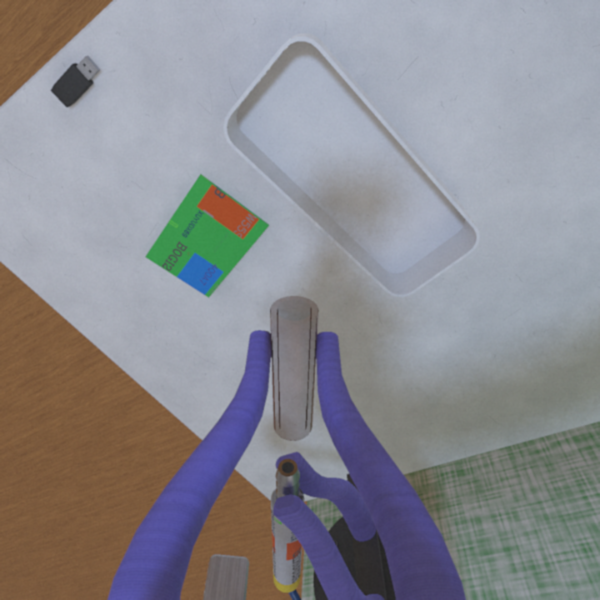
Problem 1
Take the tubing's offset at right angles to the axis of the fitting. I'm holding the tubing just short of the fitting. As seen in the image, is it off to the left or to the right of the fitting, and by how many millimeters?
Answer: To the right, 1.8 mm

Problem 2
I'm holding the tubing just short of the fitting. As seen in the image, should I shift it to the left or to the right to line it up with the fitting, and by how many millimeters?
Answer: To the left, 1.8 mm

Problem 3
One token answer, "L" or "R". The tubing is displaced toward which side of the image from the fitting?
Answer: R

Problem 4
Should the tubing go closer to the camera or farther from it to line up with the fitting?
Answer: Closer

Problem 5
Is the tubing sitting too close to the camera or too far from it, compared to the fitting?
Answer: Too far
